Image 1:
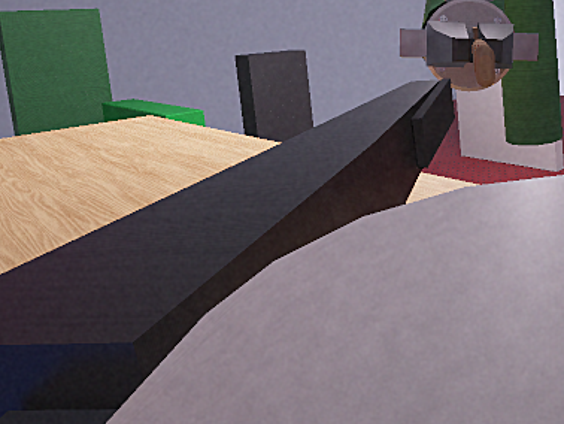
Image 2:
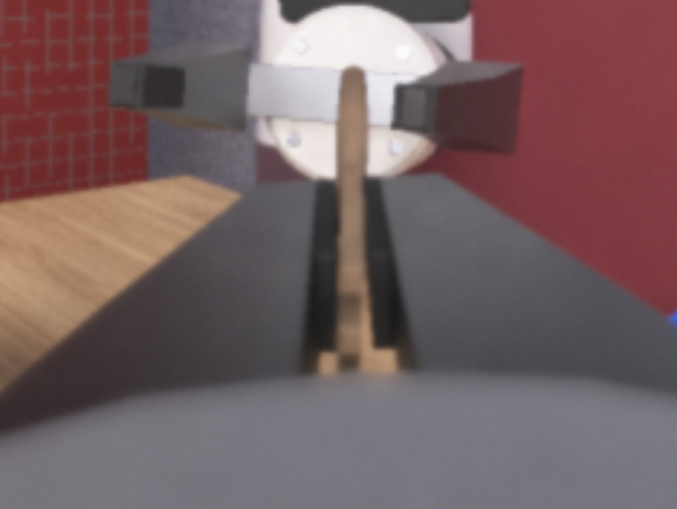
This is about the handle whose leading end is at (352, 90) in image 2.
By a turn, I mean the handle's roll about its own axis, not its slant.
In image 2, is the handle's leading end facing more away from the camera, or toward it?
Away

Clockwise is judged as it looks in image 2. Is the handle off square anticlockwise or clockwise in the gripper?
Clockwise

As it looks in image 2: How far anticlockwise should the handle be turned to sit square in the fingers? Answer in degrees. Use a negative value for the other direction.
4

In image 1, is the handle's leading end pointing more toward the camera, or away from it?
Toward
